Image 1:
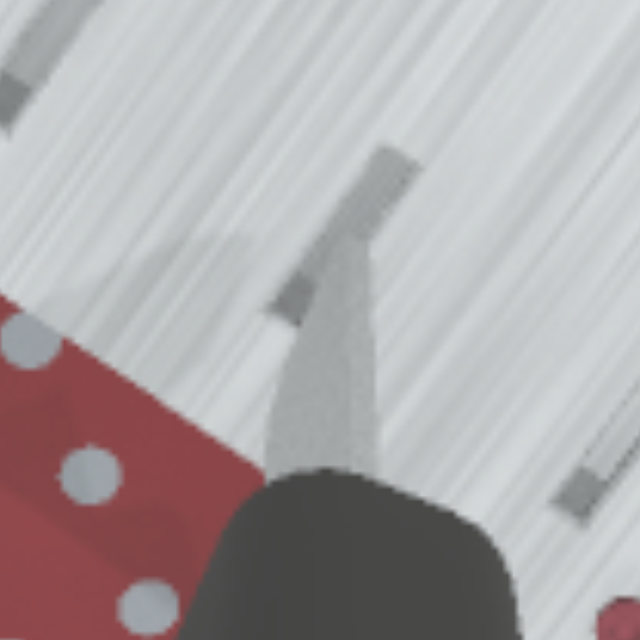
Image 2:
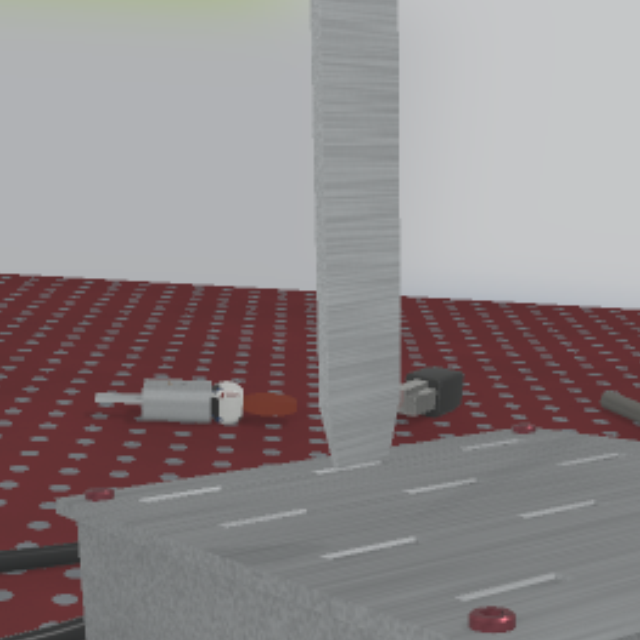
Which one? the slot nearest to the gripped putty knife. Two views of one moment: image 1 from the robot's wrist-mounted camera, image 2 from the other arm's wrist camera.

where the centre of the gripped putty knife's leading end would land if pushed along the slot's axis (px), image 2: (364, 550)
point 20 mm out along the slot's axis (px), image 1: (331, 302)

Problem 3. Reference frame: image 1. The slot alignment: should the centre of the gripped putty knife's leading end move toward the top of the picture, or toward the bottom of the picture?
up
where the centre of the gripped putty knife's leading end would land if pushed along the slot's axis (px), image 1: (325, 262)
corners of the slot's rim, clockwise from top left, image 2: (325, 555), (414, 537), (427, 540), (337, 559)

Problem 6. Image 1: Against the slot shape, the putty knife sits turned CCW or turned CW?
CCW

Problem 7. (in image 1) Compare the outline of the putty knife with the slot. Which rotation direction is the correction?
Clockwise

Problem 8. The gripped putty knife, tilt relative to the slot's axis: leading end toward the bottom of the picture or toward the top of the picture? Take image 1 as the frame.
up

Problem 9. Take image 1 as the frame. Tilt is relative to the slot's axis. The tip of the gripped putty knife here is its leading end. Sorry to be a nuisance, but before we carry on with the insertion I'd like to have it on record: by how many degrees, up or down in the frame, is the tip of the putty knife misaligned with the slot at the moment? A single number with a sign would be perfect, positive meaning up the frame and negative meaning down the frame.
+3°
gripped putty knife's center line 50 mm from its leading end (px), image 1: (314, 546)
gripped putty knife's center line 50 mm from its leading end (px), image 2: (356, 44)
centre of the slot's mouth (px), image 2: (376, 548)
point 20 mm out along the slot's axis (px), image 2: (372, 393)
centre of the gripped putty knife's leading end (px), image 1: (319, 297)
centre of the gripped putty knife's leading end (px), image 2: (362, 462)
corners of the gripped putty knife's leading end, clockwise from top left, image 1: (341, 232), (352, 237), (297, 362), (286, 358)
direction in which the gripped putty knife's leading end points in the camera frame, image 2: [0.03, 0.97, 0.24]

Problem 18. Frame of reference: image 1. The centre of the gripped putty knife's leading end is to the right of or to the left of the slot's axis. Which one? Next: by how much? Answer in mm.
left, 1 mm

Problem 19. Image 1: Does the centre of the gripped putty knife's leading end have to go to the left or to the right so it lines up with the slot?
right
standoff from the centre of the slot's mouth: 12 mm
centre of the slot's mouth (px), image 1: (340, 240)

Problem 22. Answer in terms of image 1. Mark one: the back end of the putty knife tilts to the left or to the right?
right

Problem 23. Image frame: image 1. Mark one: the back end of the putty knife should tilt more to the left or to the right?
left
